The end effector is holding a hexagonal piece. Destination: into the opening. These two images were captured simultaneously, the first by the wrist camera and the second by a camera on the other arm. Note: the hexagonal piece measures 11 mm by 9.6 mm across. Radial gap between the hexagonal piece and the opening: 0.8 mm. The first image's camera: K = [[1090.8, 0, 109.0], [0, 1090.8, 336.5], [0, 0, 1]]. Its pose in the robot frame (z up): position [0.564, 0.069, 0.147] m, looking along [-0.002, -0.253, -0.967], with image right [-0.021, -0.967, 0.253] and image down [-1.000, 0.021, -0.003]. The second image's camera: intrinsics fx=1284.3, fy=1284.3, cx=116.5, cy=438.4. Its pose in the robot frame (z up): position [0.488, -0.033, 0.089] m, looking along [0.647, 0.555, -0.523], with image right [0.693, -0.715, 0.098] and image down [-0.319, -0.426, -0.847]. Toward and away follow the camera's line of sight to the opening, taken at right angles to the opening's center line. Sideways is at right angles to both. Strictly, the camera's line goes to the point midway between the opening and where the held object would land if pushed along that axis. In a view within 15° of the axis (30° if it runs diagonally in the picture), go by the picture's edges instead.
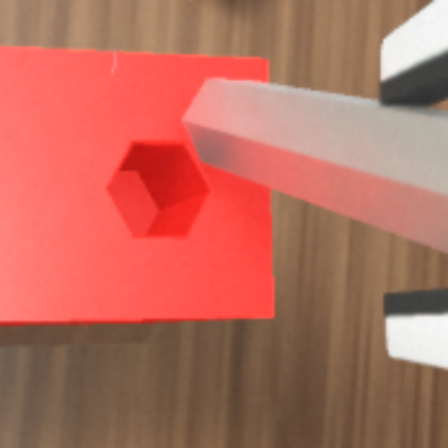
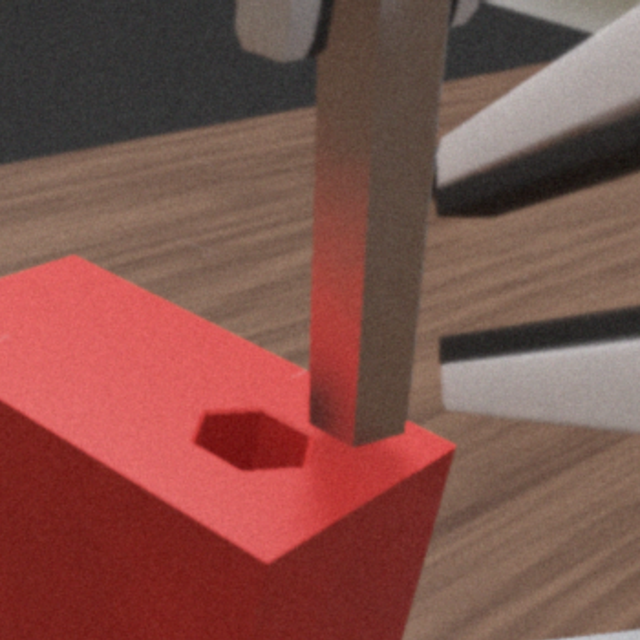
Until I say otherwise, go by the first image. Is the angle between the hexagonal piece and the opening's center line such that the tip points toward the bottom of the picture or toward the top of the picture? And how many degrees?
15° up
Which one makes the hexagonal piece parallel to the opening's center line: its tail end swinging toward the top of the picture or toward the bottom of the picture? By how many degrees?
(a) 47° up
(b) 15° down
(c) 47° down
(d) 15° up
d
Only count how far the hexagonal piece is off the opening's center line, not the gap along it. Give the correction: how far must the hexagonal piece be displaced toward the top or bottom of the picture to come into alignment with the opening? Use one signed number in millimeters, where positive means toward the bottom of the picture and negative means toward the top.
+3.9 mm
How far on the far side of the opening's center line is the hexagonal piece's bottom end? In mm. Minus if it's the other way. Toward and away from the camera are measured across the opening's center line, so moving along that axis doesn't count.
+9.6
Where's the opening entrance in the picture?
(161, 189)
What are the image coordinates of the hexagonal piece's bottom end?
(223, 120)
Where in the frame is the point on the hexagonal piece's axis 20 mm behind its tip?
(296, 139)
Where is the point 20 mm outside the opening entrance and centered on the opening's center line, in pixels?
(219, 163)
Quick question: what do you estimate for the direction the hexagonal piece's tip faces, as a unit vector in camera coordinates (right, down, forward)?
[-0.27, -0.28, 0.92]
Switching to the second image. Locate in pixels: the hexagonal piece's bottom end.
(359, 414)
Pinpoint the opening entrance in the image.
(253, 437)
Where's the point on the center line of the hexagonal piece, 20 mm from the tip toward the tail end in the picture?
(369, 252)
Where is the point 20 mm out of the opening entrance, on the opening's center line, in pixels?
(286, 255)
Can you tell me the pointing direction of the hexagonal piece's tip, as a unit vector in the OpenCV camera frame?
[0.08, 0.71, 0.70]
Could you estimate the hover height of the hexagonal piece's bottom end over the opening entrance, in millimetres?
3.3
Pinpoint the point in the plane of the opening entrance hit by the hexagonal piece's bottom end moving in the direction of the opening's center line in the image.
(352, 442)
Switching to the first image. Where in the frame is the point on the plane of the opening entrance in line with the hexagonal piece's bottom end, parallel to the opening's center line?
(214, 126)
